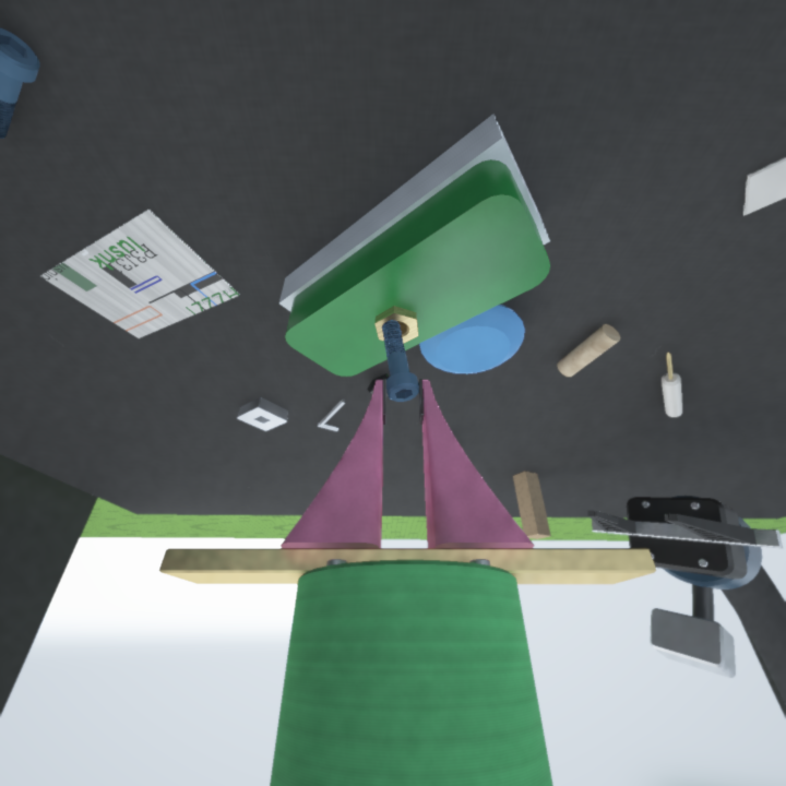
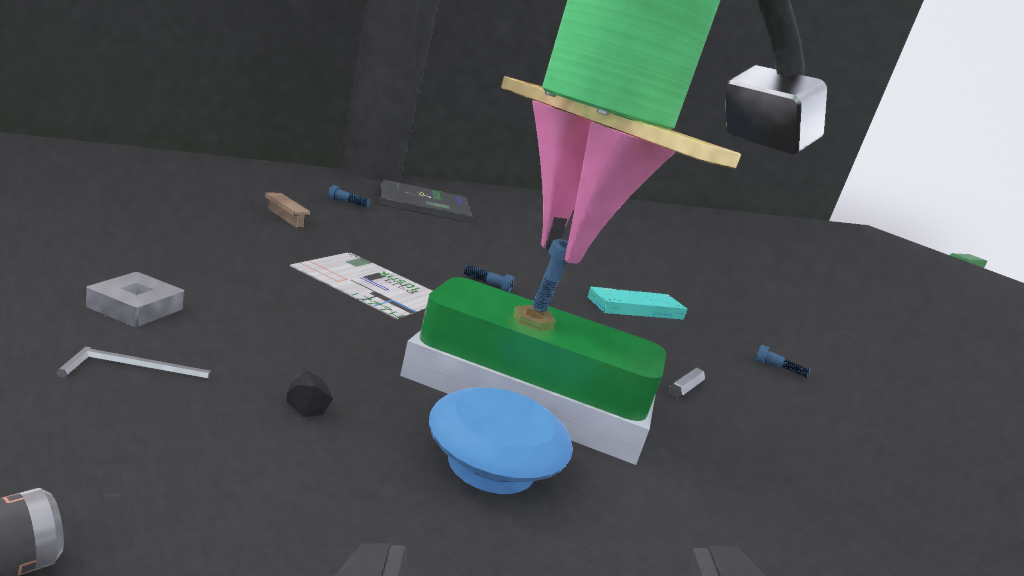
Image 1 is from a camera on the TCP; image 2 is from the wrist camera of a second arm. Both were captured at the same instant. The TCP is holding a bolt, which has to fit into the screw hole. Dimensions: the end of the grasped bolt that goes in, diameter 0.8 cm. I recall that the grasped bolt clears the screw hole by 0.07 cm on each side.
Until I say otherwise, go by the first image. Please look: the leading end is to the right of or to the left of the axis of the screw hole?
Left
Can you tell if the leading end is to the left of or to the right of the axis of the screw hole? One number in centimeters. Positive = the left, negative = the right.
0.3
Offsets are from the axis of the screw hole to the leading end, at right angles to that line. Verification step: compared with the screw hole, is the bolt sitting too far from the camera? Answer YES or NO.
NO
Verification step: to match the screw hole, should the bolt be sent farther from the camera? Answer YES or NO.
YES
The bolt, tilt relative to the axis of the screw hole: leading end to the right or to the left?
Left
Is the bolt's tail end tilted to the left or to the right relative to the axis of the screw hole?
Right
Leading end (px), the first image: [390, 326]
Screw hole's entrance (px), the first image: [397, 329]
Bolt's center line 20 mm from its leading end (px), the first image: [397, 362]
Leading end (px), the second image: [539, 307]
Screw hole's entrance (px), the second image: [535, 313]
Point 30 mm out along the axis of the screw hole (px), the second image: [552, 255]
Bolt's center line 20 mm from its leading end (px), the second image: [554, 272]
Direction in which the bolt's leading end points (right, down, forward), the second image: [-0.33, 0.84, 0.44]
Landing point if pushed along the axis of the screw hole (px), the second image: [538, 310]
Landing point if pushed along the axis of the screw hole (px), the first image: [390, 323]
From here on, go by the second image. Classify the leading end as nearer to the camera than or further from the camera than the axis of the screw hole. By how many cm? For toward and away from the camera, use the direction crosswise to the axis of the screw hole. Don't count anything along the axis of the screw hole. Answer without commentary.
0.5 cm further
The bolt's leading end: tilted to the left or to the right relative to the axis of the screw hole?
Left
